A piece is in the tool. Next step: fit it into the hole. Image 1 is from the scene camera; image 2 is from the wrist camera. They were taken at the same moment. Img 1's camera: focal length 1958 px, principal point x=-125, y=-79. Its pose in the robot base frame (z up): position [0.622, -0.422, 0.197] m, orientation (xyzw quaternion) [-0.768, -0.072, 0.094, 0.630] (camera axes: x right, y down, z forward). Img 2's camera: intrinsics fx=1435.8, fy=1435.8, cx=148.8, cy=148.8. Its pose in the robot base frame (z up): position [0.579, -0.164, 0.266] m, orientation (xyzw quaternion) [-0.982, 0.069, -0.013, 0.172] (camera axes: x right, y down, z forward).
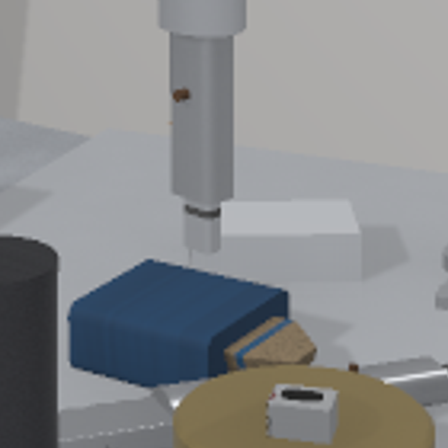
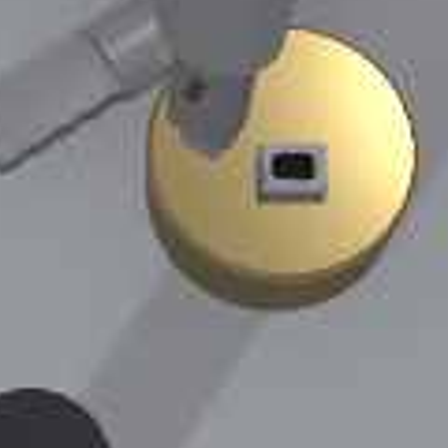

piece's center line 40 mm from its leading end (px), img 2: x=220, y=19
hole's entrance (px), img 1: x=302, y=395
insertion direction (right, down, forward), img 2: [0.00, 0.34, 0.94]
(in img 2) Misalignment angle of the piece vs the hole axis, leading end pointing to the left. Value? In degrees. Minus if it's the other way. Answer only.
0.7
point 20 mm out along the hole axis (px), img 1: x=300, y=288
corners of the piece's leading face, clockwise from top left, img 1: x=181, y=245, x=196, y=240, x=223, y=250, x=208, y=255
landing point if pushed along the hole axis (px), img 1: x=205, y=400
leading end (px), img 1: x=202, y=248
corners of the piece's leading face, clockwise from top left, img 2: x=190, y=120, x=228, y=143, x=215, y=164, x=176, y=141
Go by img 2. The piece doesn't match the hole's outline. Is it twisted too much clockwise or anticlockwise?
clockwise
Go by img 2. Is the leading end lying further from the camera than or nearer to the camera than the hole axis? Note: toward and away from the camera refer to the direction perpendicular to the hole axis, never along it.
nearer
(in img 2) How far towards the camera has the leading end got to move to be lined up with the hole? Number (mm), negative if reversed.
-9
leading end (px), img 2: x=202, y=142
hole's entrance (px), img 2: x=293, y=166
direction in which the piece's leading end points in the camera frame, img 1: [0.03, 0.98, 0.18]
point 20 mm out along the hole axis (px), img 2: x=306, y=122
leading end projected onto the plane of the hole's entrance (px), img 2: x=196, y=202
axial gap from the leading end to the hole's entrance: 28 mm
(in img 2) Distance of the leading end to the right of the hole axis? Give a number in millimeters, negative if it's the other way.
-14
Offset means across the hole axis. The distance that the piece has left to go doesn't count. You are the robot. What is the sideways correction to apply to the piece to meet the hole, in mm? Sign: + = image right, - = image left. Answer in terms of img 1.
+17 mm
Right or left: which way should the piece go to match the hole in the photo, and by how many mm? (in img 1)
Right, 17 mm
